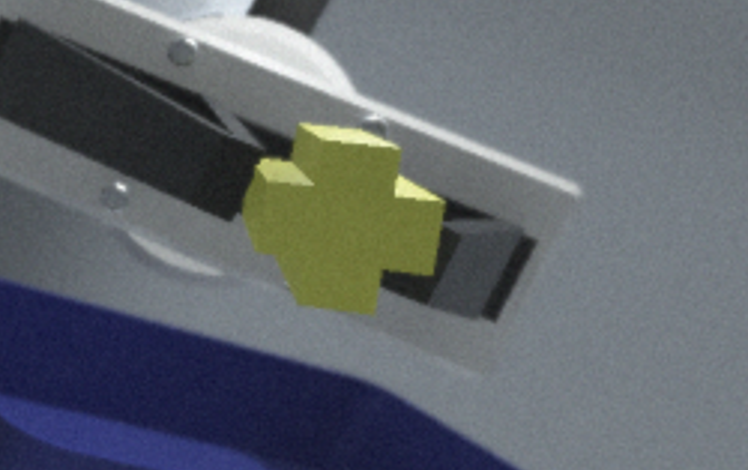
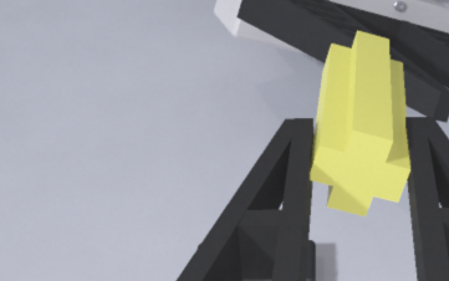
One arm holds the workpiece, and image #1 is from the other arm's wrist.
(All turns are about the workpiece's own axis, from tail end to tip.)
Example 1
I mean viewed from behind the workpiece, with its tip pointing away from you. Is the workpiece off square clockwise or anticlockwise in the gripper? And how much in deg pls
17 degrees clockwise
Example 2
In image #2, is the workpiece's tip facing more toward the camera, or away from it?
away
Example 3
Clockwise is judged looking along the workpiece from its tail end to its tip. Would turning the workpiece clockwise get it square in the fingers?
no
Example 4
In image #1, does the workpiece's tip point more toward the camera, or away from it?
toward
